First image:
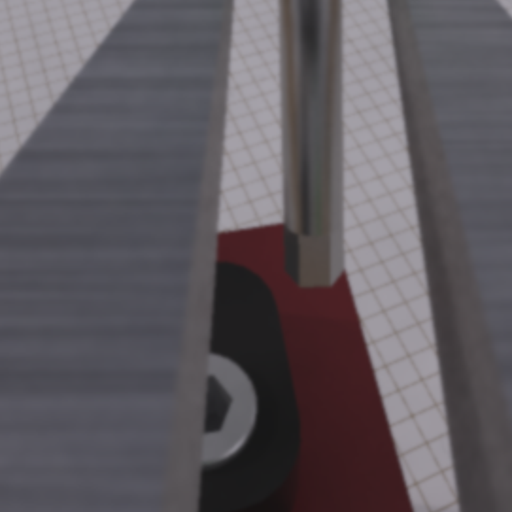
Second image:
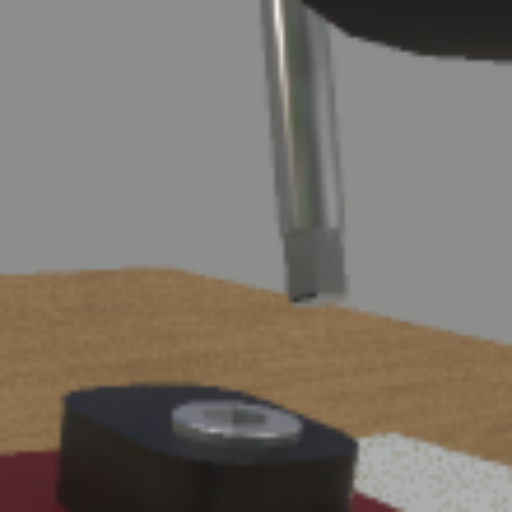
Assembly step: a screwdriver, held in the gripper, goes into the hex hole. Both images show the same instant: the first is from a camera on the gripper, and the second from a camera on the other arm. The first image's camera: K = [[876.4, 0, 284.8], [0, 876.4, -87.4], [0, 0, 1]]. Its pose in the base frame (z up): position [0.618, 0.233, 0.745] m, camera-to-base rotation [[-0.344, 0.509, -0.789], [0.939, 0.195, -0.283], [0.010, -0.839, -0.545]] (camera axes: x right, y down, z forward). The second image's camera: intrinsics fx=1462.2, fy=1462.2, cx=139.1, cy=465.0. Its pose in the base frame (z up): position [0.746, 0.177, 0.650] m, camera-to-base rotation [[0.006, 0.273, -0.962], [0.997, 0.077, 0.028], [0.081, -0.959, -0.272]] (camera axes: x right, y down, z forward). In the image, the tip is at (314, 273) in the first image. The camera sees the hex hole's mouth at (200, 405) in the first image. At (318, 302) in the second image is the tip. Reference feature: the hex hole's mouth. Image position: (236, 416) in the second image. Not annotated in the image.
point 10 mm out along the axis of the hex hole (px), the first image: (197, 370)
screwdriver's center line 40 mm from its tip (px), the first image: (310, 45)
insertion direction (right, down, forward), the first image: [-0.01, 0.84, 0.54]
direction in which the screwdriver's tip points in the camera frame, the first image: [0.02, 0.98, 0.21]
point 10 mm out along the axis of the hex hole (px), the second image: (244, 345)
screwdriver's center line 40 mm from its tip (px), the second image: (296, 37)
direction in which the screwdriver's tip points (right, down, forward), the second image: [0.08, 1.00, -0.05]
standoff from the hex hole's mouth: 13.5 mm
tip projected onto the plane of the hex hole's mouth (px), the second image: (308, 391)
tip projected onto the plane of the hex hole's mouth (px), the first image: (312, 321)

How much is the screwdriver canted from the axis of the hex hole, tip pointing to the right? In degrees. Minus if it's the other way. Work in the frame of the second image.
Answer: 11

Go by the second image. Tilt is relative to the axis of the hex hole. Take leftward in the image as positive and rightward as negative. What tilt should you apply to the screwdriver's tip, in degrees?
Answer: 11°

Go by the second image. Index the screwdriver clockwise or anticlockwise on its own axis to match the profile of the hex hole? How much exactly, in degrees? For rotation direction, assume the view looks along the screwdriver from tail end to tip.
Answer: anticlockwise, 11 deg

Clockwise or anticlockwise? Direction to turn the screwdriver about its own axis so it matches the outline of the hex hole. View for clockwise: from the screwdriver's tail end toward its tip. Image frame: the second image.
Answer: anticlockwise

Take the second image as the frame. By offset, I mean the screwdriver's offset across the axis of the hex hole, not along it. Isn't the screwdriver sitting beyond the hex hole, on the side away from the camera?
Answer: Yes

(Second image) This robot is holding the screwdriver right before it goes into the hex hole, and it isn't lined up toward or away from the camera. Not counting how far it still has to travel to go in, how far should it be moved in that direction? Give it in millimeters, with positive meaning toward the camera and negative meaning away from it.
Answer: +21.2 mm

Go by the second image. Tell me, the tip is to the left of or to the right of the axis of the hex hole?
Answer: right

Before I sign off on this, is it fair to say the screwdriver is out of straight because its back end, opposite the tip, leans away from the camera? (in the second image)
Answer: Yes
